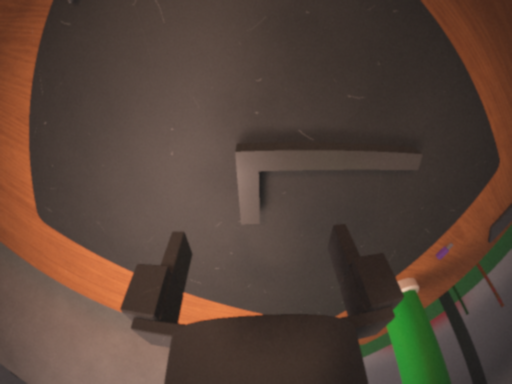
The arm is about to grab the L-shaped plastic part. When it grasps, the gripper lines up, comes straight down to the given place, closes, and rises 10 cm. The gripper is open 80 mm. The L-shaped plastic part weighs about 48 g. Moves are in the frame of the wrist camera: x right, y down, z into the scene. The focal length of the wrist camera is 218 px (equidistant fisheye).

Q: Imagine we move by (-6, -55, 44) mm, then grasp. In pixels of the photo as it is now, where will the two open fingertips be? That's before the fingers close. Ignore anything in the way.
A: (198, 157) and (303, 152)

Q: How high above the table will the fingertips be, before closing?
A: 5 mm

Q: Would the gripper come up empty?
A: Yes.

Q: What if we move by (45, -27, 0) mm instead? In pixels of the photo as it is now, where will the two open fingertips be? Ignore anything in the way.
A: (268, 195) and (394, 189)

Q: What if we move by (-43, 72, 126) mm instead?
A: (189, 274) and (255, 274)

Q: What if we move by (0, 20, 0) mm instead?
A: (191, 275) and (327, 270)

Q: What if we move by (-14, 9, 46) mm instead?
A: (190, 240) and (292, 236)
